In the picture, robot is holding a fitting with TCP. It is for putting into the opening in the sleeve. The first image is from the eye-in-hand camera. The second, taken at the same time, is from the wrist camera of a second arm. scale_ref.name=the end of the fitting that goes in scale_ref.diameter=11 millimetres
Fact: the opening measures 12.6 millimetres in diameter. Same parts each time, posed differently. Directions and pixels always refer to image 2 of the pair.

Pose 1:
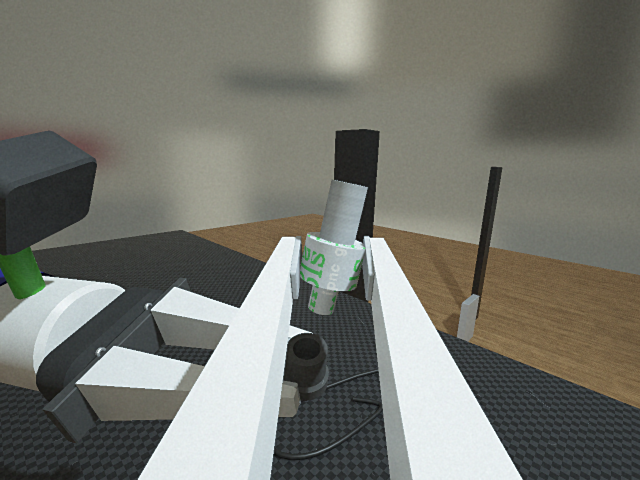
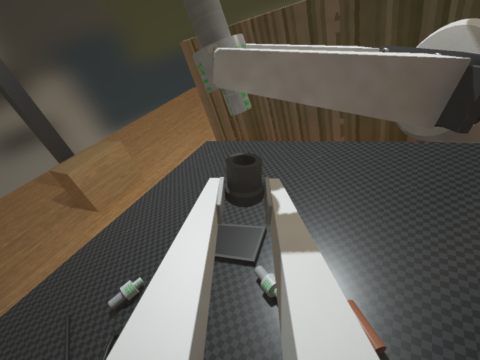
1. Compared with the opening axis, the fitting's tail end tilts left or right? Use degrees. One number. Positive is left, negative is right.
+19.8
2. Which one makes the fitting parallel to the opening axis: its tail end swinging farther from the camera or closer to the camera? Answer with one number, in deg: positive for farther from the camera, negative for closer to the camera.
-5.6

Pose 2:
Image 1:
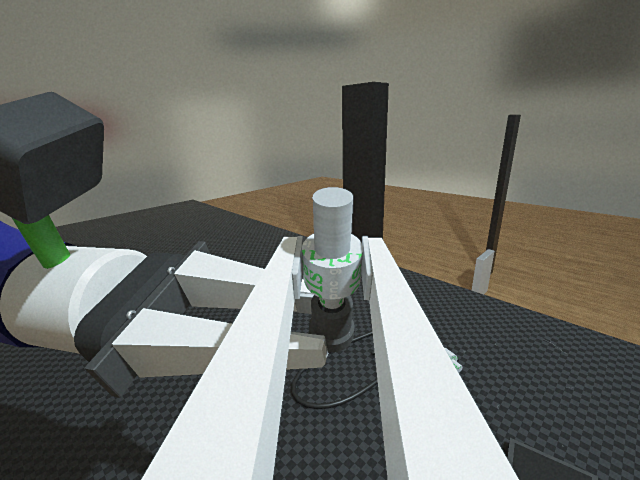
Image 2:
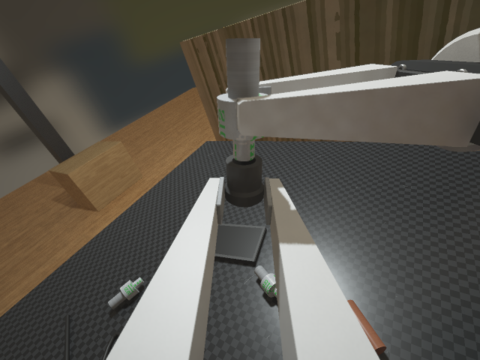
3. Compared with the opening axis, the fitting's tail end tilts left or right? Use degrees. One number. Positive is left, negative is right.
0.0
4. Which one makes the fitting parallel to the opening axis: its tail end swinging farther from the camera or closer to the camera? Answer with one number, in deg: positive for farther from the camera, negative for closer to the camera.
0.0

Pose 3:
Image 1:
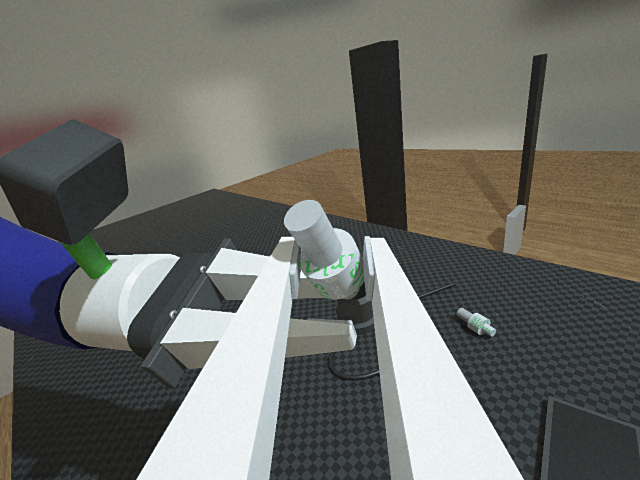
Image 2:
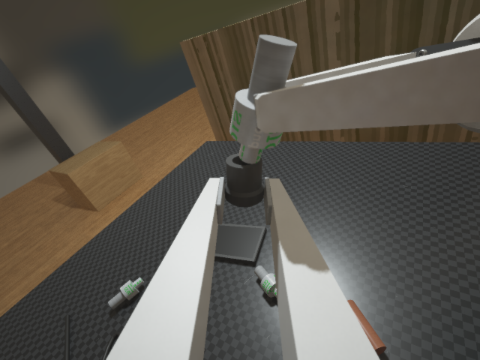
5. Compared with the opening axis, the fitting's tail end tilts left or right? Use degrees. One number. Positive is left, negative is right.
-11.2
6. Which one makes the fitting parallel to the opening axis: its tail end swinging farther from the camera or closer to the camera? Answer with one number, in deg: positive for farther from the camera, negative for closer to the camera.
+10.9

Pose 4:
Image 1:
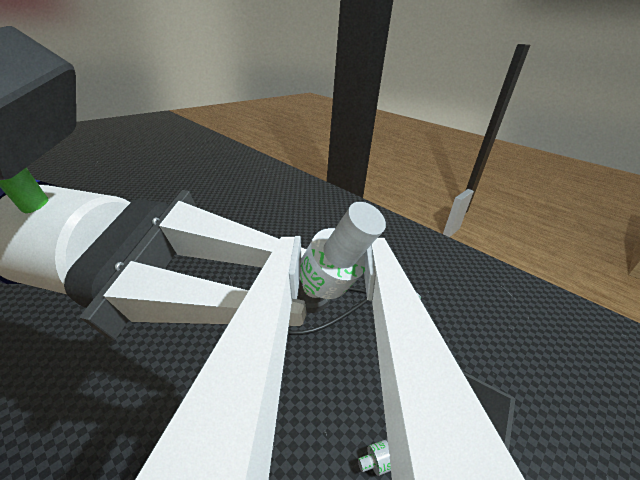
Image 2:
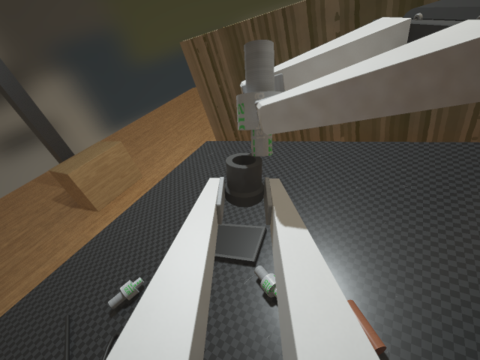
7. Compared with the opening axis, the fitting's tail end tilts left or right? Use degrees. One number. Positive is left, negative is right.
+2.8
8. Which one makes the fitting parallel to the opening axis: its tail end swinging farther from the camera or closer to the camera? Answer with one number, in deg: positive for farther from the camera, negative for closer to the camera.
-16.7
